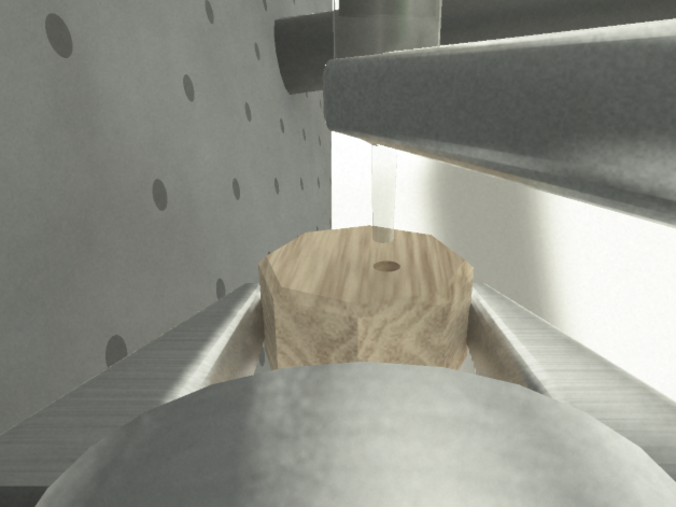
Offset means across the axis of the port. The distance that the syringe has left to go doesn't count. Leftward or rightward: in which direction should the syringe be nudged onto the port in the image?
Rightward
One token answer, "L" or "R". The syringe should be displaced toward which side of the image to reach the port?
R
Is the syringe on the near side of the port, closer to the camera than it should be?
Yes
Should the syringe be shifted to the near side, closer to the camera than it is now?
No
